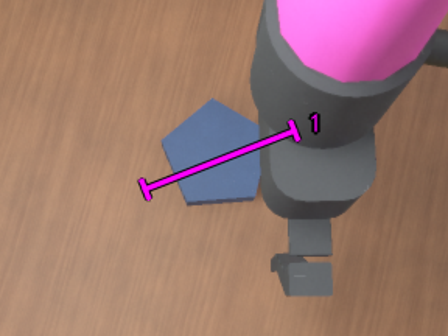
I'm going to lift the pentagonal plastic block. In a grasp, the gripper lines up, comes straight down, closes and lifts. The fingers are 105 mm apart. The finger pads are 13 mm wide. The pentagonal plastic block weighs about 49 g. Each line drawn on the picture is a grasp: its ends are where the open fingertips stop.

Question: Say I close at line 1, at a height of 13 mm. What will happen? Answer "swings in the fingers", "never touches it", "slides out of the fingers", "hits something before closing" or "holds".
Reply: holds
